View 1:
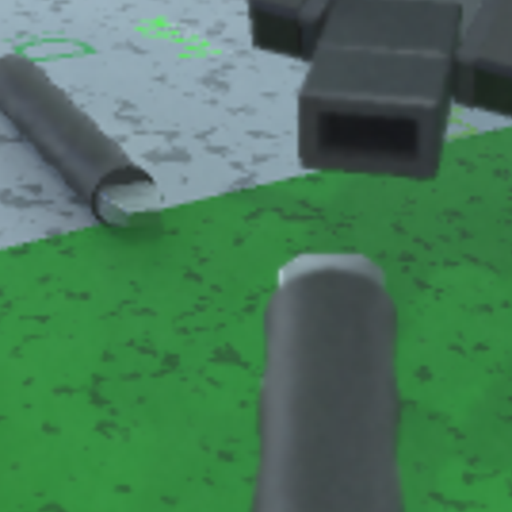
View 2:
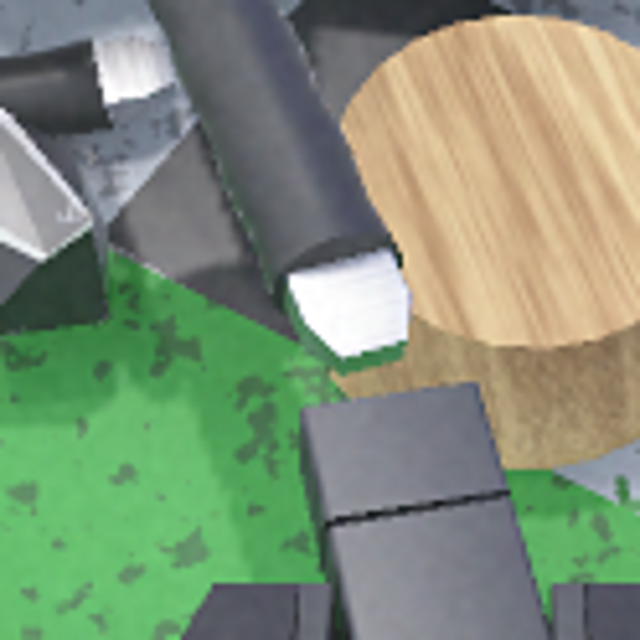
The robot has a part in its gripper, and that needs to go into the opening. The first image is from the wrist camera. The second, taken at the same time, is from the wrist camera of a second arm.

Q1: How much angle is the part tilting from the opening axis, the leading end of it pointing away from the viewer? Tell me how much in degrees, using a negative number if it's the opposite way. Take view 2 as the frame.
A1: 1
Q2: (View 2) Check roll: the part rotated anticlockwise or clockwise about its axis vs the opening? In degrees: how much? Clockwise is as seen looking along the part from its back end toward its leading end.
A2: 0°
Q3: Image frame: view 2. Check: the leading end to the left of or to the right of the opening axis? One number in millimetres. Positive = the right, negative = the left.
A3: 0.3
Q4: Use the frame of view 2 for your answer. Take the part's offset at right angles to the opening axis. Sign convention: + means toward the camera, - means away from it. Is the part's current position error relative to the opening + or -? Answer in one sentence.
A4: The error is -.
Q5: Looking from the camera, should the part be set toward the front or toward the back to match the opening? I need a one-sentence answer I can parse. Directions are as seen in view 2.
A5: It should be set toward the front.
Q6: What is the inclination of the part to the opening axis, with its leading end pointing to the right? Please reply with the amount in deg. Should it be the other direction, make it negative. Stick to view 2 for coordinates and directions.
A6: 8
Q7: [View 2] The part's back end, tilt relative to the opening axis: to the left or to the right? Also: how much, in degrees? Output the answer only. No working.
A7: 8° left
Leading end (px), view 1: (331, 266)
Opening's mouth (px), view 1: (367, 137)
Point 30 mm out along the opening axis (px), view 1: (317, 309)
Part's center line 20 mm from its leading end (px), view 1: (329, 395)
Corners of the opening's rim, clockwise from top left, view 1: (317, 111), (418, 118), (417, 162), (317, 154)
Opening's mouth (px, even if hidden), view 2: (386, 422)
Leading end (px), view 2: (373, 358)
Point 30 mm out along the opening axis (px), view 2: (312, 134)
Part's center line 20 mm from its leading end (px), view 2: (296, 186)
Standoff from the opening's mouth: 11.4 mm
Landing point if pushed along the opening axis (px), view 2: (403, 471)
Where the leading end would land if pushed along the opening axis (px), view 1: (349, 204)
